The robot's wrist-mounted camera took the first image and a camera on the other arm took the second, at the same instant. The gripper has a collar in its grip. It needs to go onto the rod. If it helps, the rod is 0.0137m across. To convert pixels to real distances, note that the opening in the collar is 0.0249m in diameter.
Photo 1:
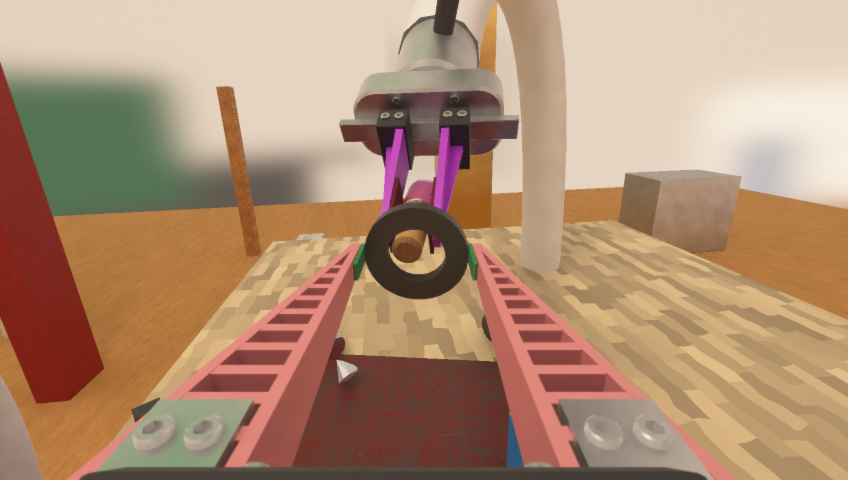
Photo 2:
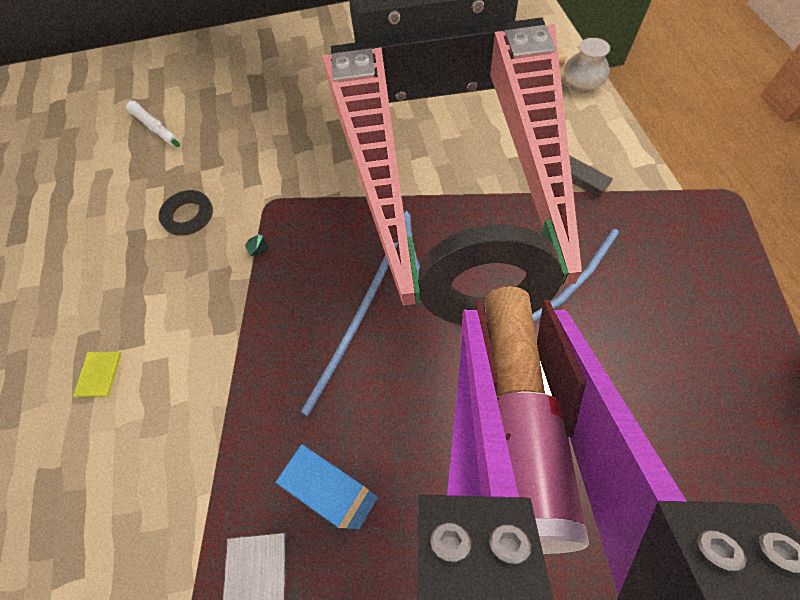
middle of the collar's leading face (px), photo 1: (417, 249)
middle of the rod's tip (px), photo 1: (406, 252)
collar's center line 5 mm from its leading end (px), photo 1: (416, 255)
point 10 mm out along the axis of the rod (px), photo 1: (402, 263)
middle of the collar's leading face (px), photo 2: (489, 289)
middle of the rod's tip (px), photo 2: (506, 295)
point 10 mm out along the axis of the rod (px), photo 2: (502, 270)
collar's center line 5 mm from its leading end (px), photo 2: (487, 276)
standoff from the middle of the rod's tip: 1.0 mm
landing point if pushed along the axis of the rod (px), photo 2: (489, 291)
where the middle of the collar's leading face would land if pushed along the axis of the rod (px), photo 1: (417, 248)
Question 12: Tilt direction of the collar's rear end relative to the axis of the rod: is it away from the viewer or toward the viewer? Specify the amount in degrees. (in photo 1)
toward, 1°
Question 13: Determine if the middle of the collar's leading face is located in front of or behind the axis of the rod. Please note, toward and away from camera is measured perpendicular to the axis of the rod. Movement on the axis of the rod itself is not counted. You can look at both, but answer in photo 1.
in front
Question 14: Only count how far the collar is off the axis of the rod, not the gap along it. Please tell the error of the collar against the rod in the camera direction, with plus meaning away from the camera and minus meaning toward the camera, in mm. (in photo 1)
-3.4 mm
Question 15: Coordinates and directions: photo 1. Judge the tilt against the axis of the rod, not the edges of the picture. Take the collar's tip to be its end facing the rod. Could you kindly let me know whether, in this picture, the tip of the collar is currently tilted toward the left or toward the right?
The tip is tilted toward the left.
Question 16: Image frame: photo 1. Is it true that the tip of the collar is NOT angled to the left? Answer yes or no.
no
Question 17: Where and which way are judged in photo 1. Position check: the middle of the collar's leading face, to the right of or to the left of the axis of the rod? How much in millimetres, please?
right, 4.4 mm
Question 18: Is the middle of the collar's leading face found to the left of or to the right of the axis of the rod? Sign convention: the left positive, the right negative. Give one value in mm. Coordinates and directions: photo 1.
-4.4
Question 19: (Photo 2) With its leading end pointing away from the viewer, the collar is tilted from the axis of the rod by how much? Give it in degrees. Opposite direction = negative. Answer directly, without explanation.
1
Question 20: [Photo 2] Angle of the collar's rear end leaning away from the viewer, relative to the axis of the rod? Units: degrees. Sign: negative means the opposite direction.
-1
